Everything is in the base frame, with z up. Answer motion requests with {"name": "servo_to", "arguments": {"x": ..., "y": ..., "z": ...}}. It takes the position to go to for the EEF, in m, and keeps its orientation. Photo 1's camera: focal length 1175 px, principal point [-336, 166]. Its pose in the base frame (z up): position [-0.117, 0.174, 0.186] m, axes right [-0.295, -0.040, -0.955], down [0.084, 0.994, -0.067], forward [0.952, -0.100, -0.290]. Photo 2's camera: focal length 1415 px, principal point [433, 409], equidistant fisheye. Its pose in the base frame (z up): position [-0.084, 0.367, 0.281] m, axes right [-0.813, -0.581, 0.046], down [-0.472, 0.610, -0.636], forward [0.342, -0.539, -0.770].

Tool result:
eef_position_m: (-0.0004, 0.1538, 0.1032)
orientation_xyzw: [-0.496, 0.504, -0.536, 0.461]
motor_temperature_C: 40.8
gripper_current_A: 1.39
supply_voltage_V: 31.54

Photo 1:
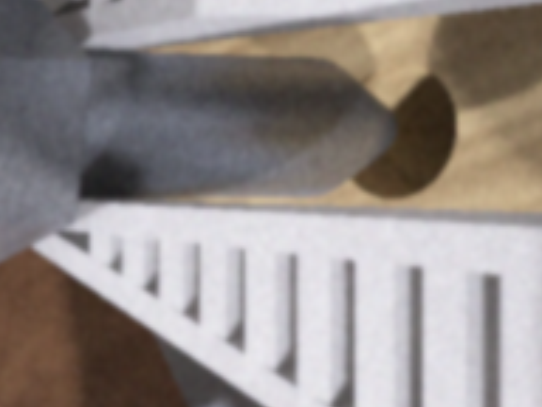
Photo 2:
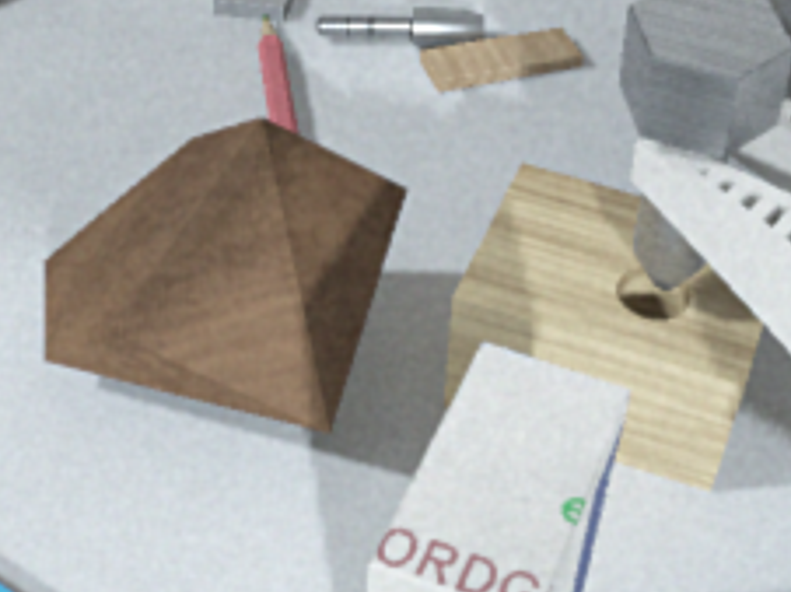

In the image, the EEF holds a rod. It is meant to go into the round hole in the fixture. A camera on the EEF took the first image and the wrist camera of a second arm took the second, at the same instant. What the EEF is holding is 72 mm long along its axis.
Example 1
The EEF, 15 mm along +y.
{"name": "servo_to", "arguments": {"x": -0.0004, "y": 0.1688, "z": 0.1032}}
